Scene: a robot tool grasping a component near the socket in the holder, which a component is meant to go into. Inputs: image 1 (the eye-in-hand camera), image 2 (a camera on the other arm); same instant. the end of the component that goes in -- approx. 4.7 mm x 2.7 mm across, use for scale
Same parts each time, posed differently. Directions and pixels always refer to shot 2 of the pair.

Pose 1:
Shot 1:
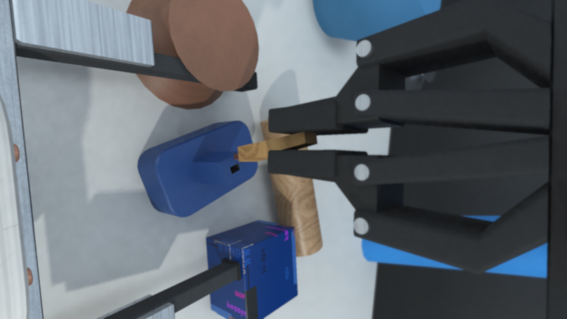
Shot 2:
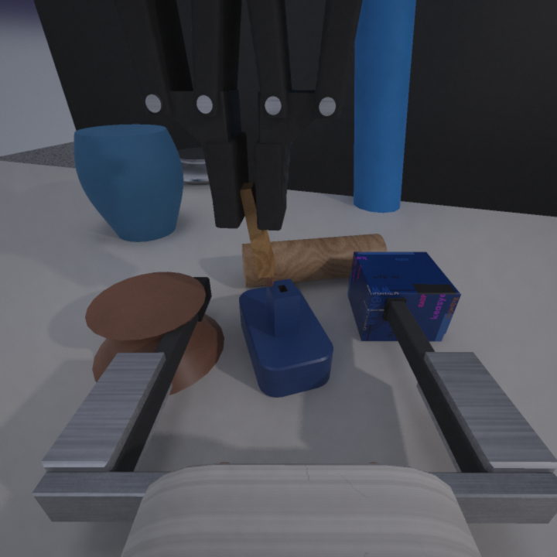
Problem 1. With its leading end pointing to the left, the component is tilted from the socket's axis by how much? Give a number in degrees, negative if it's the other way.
-10

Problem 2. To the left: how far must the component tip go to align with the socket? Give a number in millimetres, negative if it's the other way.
-5.5
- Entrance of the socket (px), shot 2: (282, 288)

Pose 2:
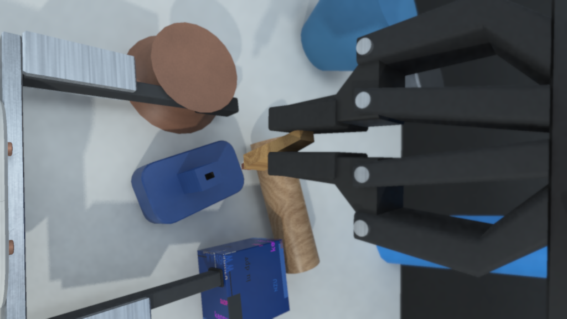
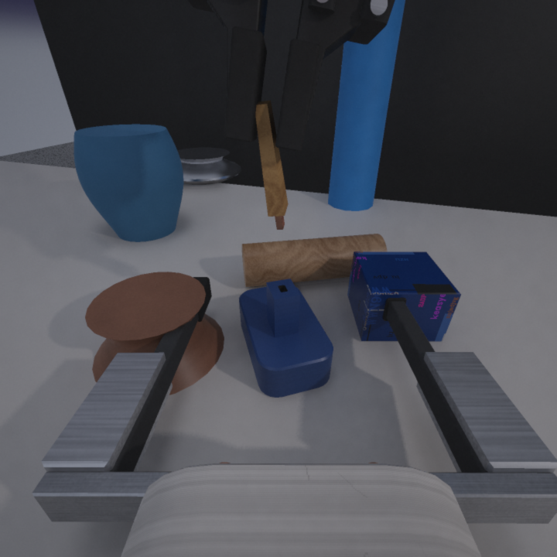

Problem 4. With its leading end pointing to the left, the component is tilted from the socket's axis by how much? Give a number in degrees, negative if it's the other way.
-8

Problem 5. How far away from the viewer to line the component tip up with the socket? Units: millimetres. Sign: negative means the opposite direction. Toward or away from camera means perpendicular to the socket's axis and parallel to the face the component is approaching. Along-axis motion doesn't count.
-3.7

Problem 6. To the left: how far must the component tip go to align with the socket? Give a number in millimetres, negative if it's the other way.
-1.0
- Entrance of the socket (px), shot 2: (282, 288)

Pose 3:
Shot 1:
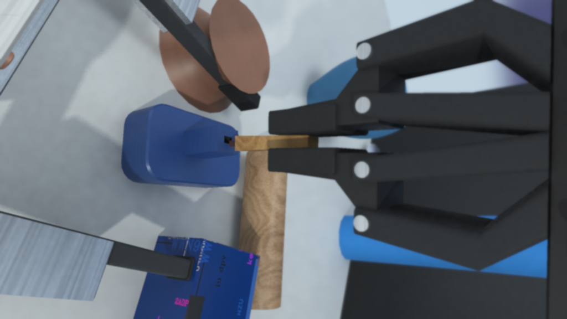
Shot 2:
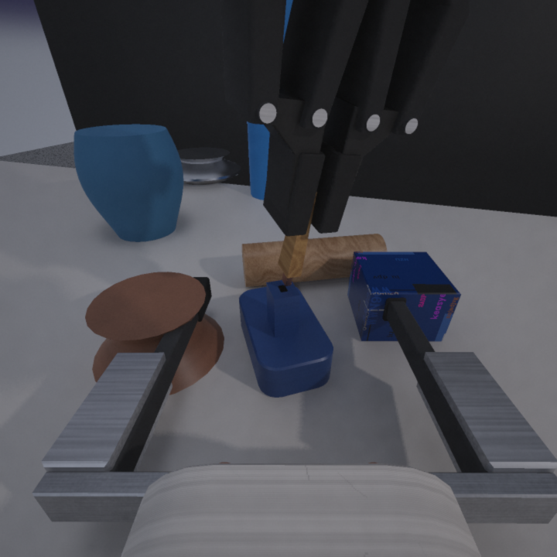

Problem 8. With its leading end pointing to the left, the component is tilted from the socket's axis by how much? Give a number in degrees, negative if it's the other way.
9

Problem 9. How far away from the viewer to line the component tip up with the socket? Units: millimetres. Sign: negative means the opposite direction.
-1.5

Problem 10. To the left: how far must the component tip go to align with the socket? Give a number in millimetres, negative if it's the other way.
1.5
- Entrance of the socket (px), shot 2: (282, 288)
